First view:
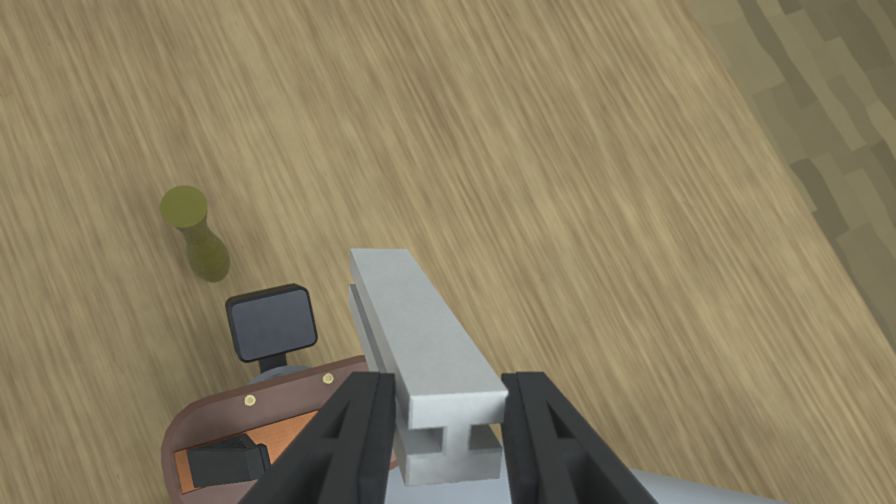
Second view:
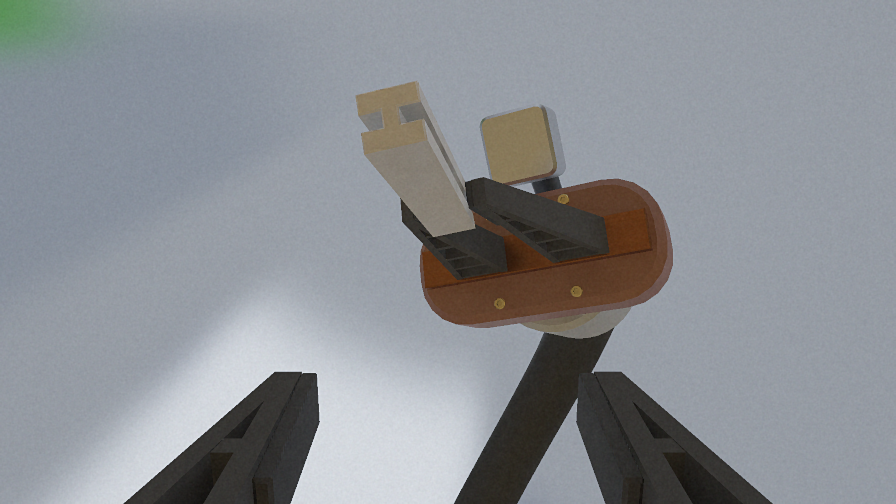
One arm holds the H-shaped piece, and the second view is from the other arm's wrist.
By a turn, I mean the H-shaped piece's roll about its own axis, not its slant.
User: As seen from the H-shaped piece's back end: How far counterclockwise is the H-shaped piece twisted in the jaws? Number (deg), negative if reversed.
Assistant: -4
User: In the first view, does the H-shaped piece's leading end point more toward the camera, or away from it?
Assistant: away
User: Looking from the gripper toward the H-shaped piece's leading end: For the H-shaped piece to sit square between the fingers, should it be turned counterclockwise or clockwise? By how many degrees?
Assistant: 4° counterclockwise
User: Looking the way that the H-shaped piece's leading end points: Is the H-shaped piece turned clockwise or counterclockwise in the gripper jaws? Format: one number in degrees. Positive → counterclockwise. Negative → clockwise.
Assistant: -4
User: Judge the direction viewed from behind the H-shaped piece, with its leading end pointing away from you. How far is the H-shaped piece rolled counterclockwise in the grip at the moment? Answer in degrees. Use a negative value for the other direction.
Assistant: -4
